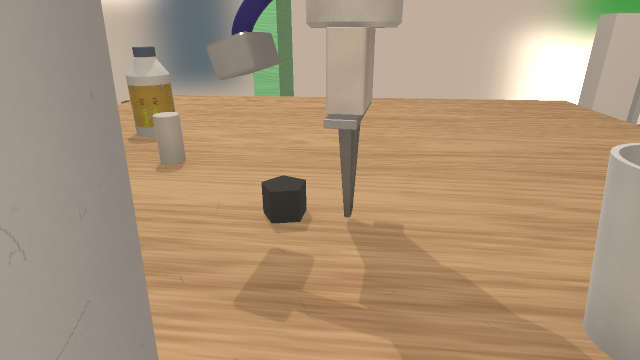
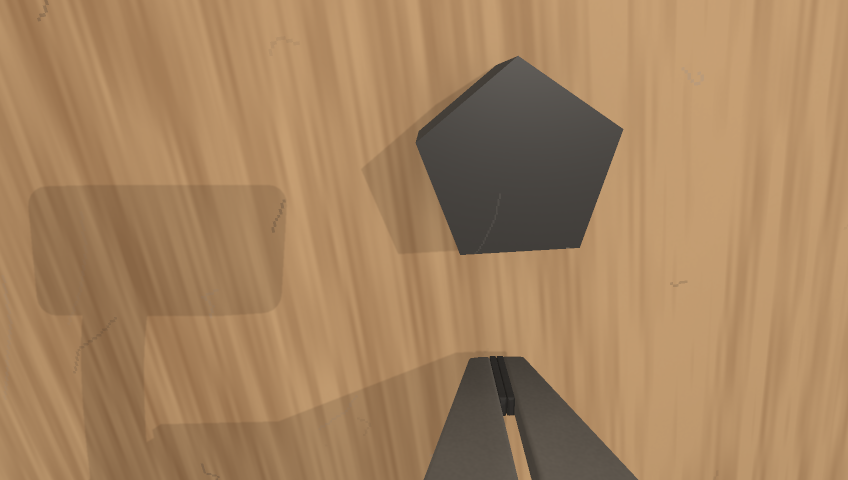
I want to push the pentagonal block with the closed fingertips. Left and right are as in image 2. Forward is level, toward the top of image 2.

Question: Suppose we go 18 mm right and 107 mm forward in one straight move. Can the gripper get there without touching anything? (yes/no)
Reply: no
